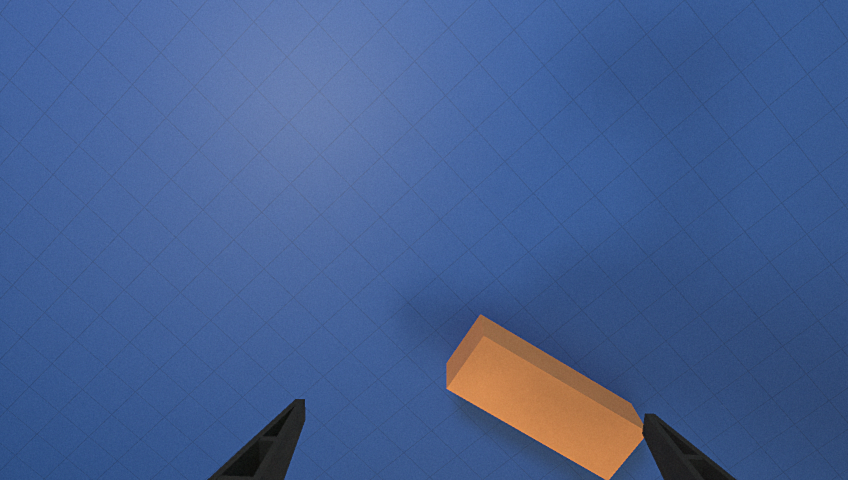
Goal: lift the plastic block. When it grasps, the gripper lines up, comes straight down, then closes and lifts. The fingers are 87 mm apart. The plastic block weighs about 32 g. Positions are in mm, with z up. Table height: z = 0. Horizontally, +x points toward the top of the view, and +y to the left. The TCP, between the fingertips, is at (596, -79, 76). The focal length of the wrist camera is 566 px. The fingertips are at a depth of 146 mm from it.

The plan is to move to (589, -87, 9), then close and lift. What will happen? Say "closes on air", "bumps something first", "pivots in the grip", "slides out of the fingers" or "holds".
slides out of the fingers
